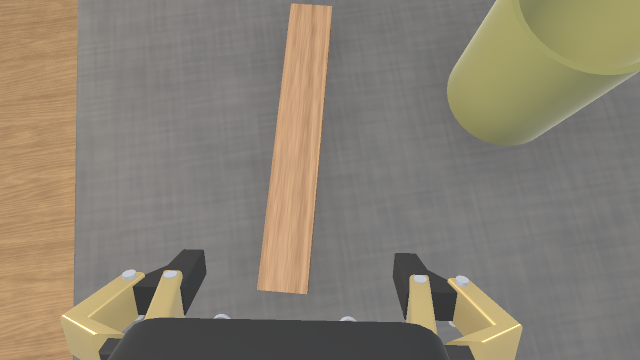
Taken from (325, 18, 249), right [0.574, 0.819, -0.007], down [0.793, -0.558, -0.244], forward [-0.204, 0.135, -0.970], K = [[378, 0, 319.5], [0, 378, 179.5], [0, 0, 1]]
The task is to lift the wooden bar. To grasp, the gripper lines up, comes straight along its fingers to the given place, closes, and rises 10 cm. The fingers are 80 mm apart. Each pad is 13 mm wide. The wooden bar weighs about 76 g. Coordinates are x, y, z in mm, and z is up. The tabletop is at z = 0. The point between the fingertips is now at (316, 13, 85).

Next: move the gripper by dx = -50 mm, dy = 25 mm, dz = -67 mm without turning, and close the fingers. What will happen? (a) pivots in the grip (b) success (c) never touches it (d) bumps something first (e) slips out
b

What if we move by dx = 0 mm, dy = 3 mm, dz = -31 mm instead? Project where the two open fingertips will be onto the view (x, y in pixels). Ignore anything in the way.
(228, 260) and (387, 263)

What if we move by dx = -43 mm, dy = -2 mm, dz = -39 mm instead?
(183, 202) and (329, 204)
